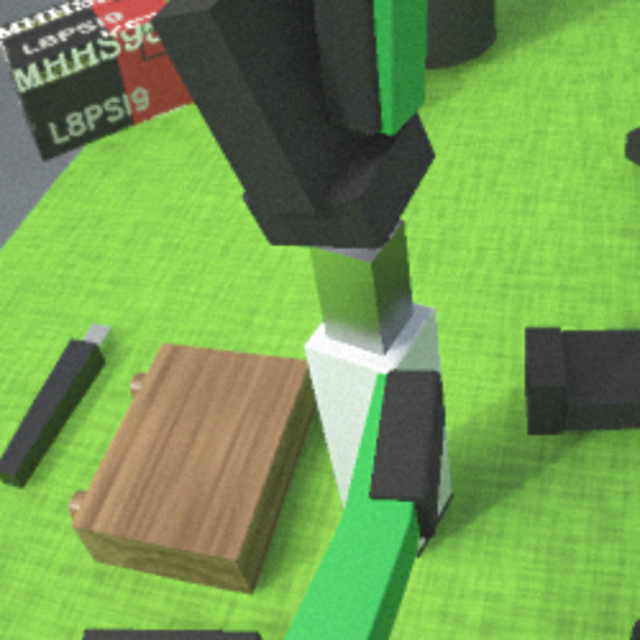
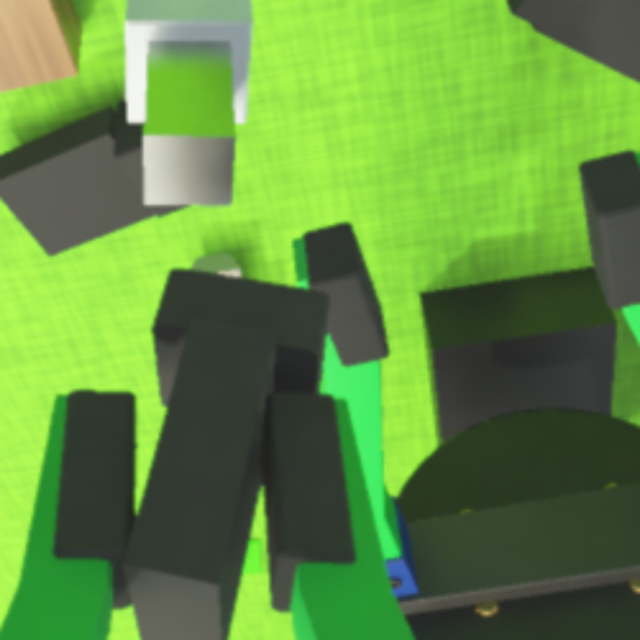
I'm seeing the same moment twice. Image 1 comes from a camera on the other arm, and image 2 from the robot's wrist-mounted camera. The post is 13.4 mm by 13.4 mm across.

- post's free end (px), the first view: [357, 232]
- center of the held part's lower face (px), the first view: [352, 199]
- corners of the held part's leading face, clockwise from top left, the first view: [327, 155], [439, 152], [383, 250], [265, 246]
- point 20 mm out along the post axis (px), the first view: [345, 143]
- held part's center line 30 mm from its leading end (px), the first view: [276, 45]
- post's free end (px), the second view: [189, 171]
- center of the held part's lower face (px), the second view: [248, 323]
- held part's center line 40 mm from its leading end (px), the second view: [184, 585]
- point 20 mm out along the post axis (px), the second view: [190, 266]
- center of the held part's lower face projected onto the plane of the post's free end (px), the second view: [243, 233]
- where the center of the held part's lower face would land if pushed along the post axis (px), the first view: [364, 286]
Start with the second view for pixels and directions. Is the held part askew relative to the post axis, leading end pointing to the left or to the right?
right
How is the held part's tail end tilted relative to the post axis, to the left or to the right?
left
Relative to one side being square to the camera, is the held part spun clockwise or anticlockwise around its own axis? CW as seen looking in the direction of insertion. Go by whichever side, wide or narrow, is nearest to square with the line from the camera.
anticlockwise
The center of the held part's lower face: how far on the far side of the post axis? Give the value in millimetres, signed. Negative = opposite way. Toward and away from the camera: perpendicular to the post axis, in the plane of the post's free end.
13.2
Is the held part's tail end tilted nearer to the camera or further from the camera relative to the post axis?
further
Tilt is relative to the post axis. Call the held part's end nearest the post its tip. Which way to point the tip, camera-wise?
Away from the camera.
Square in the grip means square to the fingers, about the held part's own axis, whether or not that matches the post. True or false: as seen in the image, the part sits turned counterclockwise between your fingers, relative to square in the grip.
True
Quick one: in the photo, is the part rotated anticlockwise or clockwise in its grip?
It's rotated anticlockwise in its grip.
